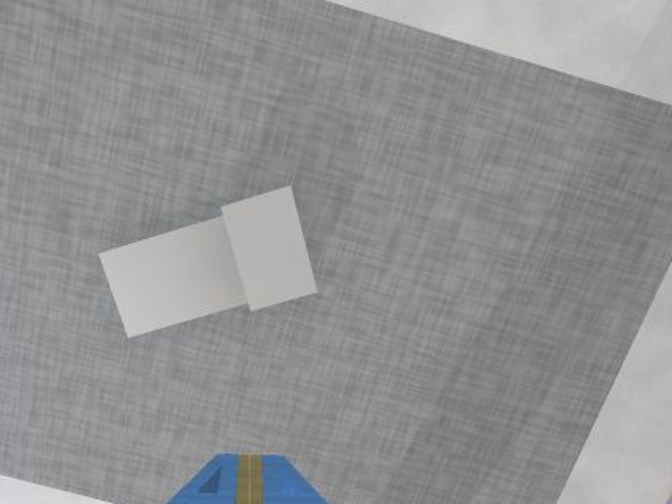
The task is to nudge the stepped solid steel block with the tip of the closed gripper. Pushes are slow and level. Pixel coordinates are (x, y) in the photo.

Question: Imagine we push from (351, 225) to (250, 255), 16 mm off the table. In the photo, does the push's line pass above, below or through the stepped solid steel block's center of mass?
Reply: Through it

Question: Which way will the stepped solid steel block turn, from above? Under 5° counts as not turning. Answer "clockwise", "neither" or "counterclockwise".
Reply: neither
